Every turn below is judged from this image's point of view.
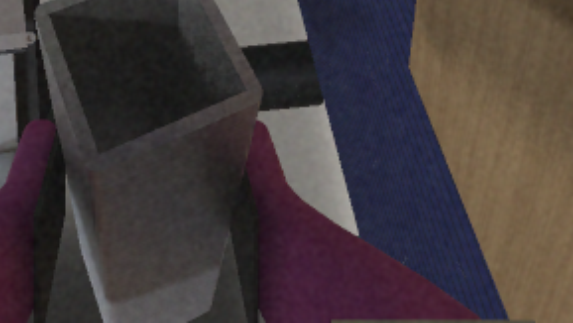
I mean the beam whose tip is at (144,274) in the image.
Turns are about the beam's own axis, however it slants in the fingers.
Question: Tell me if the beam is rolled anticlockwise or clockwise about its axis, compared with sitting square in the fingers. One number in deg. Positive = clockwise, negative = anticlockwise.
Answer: -23
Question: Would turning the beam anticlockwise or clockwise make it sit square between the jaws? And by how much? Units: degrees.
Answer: clockwise, 23 deg
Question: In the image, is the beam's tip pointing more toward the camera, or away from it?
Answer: away
